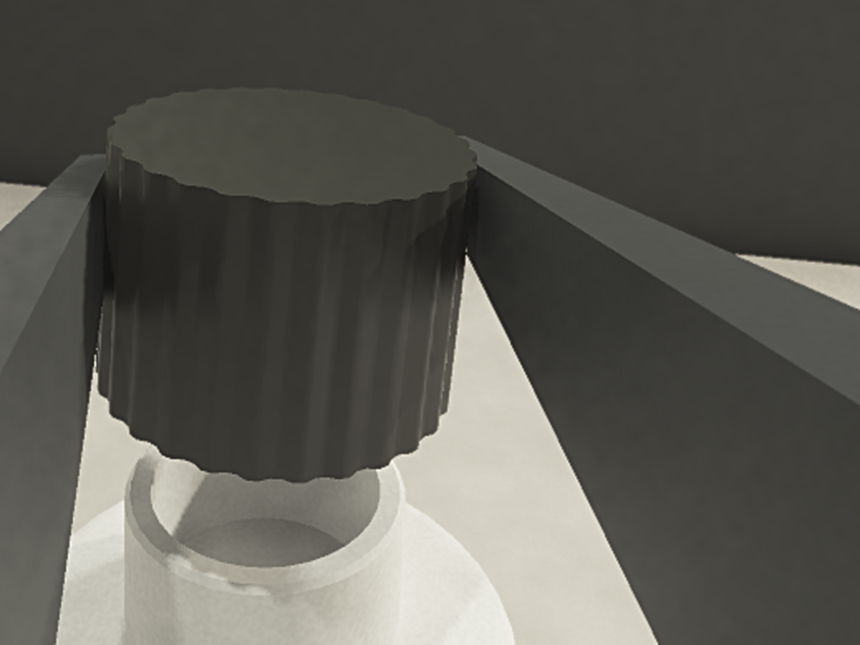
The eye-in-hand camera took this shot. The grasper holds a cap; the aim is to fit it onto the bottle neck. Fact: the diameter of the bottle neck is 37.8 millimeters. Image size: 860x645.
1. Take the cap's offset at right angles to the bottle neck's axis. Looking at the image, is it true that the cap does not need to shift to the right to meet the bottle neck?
Yes
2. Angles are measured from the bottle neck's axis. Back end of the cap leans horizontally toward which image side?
Right
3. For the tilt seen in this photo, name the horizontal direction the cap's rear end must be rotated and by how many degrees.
Left, 3°
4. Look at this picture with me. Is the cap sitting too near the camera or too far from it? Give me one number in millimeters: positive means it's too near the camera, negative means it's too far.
+5.2 mm
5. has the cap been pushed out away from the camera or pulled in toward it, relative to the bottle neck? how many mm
pulled in toward the camera, 5.2 mm
